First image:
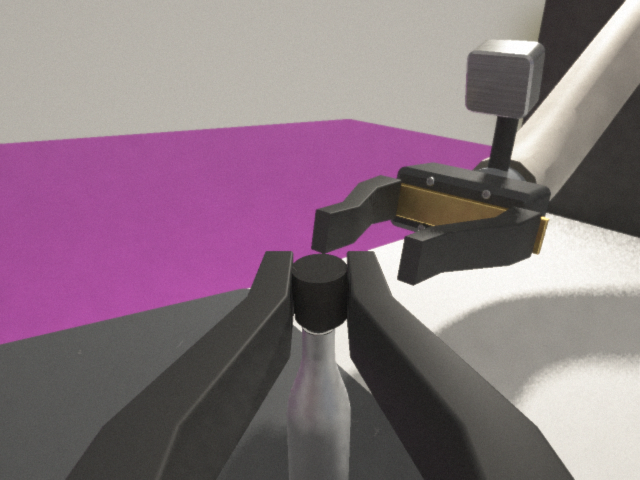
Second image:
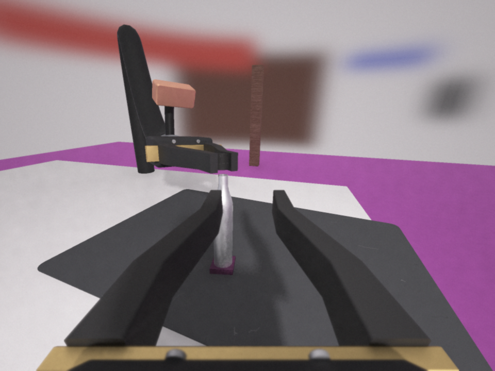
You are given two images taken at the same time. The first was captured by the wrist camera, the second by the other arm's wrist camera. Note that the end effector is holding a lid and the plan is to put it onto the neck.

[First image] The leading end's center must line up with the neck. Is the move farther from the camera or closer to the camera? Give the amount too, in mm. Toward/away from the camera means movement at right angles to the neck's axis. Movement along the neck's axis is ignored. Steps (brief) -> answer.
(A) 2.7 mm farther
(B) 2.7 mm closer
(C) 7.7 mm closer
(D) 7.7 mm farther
The first image: leading end at (320, 315), neck at (318, 325)
The second image: leading end at (221, 169), neck at (223, 174)
Let g be the gap along the axis, d the offset away from the first image's camera, and s the offset to the right in the first image
s ≈ 0.7 mm
In the first image it looks 2.9 mm out along the axis: 0.83 g + 0.56 d = 2.9
In the second image it looks 5.6 mm out along the axis: 0.98 g - 0.18 d - 0.11 s = 5.6
Solving: g = 5.3 mm, d = -2.7 mm
Answer: A
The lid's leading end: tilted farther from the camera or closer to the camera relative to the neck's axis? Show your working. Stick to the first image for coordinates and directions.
Leading end at (320, 315)
10 mm back along its center line: (319, 286)
If it were straight, that would be at (321, 285)
The difference has a component of 1.2 px closer to the camera
At about 1.77 px/mm, that's 1.2 / 1.77 = 0.7 mm
Its back end leans asin(0.7 / 10) = 4° that way, so its leading end points farther from the camera
Answer: farther
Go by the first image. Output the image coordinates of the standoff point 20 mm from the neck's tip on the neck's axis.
(318, 265)
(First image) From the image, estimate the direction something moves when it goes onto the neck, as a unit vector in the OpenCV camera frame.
[0.00, 0.91, 0.41]
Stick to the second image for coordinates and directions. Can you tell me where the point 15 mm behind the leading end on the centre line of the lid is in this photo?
(221, 154)
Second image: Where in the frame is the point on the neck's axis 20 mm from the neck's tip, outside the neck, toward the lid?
(223, 155)
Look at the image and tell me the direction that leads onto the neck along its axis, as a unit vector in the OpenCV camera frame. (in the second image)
[-0.03, 0.96, 0.26]
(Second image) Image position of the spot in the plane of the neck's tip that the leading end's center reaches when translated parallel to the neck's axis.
(221, 174)
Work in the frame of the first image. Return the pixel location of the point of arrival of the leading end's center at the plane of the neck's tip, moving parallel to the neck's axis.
(320, 330)
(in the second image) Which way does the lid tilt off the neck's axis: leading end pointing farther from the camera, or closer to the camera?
closer
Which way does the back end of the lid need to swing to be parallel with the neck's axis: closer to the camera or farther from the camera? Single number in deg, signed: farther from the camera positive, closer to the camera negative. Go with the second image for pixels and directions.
-4
